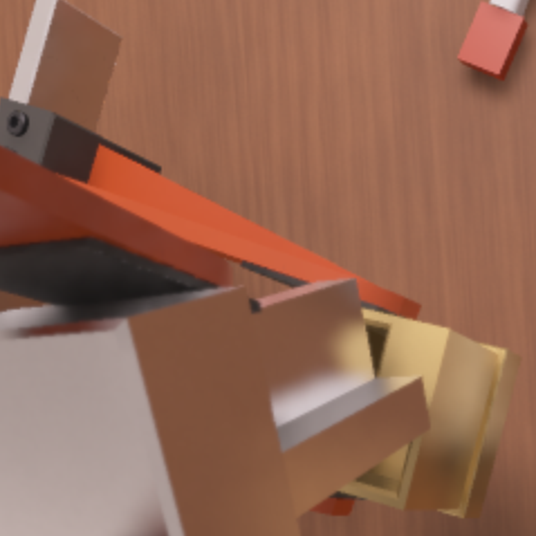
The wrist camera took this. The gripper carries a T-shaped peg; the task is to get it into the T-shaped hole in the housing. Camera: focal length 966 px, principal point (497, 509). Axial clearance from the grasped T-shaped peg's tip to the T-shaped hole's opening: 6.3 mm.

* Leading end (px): (350, 357)
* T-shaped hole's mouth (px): (344, 398)
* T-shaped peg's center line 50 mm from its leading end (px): (158, 443)
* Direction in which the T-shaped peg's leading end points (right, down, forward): [0.37, -0.36, 0.86]
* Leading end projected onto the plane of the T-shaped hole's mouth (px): (365, 362)
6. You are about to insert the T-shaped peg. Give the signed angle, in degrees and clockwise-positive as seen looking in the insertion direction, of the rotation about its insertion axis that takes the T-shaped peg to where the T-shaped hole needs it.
+16°
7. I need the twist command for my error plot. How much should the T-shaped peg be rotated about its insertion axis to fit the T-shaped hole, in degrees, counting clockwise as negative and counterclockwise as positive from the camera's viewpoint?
-16°
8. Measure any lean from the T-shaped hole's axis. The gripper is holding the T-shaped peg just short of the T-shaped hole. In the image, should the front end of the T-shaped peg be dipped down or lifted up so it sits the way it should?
down
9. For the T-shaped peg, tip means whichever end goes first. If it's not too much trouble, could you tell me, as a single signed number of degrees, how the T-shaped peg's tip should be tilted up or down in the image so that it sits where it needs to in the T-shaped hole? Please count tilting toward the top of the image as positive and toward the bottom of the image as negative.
-22°
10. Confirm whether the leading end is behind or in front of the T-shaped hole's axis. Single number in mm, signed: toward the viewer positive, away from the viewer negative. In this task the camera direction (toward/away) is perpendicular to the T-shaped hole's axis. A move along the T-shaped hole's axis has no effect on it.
+2.2
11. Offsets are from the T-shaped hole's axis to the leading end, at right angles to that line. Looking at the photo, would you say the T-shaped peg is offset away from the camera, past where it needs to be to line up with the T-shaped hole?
No
